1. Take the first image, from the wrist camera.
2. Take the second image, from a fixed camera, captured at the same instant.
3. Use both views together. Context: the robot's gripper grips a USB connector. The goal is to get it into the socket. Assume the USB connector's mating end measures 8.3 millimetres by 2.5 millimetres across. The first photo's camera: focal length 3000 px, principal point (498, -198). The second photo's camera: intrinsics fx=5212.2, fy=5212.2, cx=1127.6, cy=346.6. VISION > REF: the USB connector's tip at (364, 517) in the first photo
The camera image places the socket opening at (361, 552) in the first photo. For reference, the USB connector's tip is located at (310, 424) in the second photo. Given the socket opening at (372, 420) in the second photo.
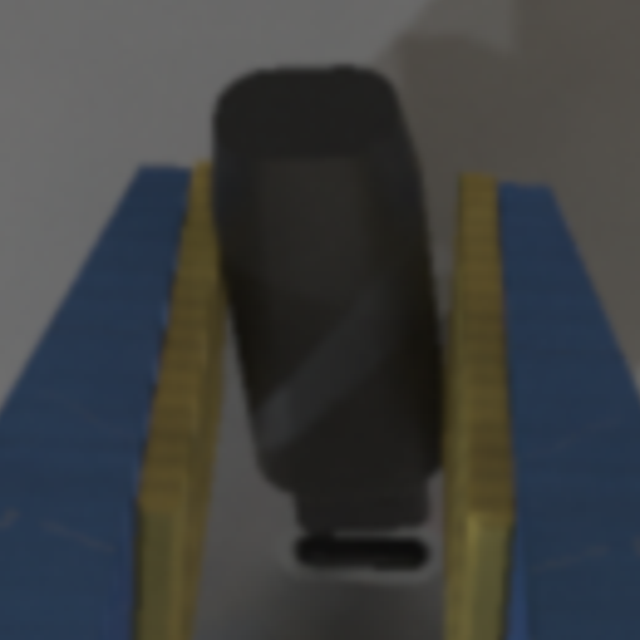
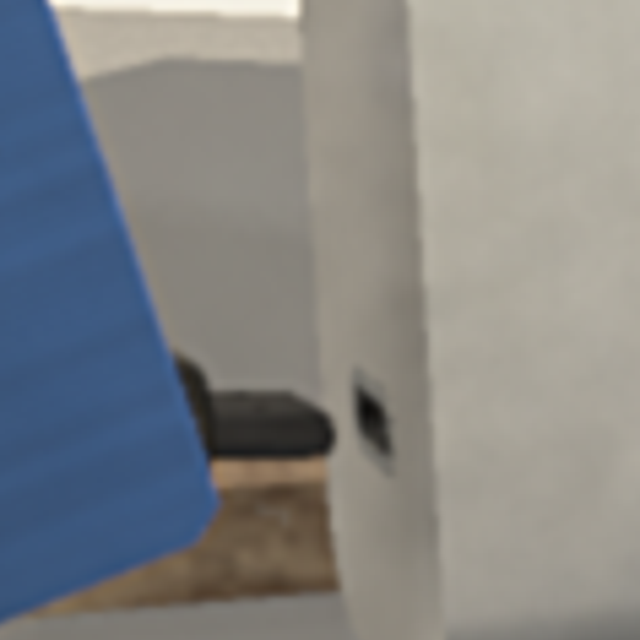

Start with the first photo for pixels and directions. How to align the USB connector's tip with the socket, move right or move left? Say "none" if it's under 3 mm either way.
none

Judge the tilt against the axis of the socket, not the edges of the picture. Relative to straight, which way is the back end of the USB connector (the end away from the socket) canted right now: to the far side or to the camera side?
Camera side

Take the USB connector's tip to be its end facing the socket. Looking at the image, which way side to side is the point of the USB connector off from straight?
Right

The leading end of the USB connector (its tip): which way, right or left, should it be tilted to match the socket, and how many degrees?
Left, 7°

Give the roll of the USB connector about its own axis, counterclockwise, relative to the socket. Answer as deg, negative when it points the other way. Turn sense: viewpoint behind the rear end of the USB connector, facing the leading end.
-1

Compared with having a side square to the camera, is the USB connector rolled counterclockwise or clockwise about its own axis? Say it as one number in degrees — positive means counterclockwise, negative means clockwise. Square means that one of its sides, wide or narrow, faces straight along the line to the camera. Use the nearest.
-9

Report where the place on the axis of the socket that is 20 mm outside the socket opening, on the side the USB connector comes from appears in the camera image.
(377, 314)

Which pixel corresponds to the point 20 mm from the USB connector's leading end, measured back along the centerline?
(333, 304)

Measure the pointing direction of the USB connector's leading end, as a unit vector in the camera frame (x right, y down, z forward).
[0.06, 0.76, 0.65]

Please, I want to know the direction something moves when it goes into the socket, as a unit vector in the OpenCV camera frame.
[-0.07, 0.83, 0.56]

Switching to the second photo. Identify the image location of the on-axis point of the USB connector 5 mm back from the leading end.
(218, 425)

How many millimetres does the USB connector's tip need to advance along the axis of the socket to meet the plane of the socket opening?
3.3 mm

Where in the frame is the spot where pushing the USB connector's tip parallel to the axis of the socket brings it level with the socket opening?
(372, 417)

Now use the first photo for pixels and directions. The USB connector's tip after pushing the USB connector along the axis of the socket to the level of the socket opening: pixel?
(361, 554)

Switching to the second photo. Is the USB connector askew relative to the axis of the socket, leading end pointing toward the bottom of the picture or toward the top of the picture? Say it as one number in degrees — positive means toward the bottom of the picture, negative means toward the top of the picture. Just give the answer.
5

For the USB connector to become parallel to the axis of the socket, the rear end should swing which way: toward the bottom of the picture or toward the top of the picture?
Down
